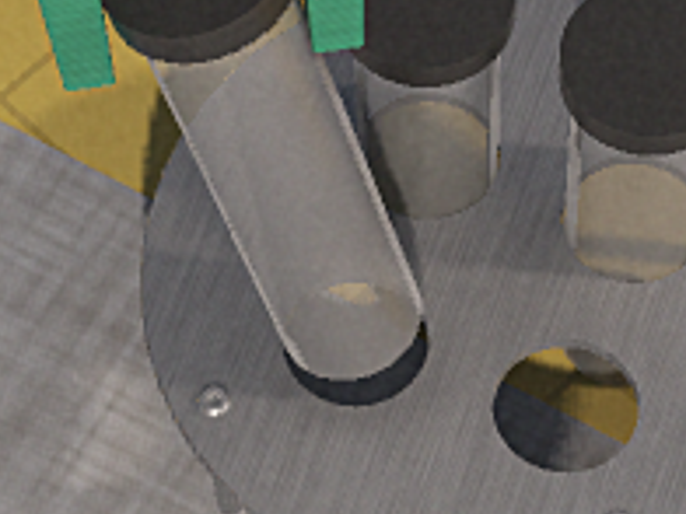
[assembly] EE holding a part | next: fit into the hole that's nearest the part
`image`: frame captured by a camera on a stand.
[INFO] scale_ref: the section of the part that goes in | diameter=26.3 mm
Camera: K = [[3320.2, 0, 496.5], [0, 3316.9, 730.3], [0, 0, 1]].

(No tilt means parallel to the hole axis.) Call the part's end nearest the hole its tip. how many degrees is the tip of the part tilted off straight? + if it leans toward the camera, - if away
+7.8°
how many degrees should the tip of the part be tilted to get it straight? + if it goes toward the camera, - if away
-7.8°
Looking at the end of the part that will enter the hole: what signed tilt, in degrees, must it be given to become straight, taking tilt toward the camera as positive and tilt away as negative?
-7.8°
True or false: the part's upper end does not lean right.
true
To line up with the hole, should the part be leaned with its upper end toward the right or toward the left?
Its upper end should be leaned toward the right.
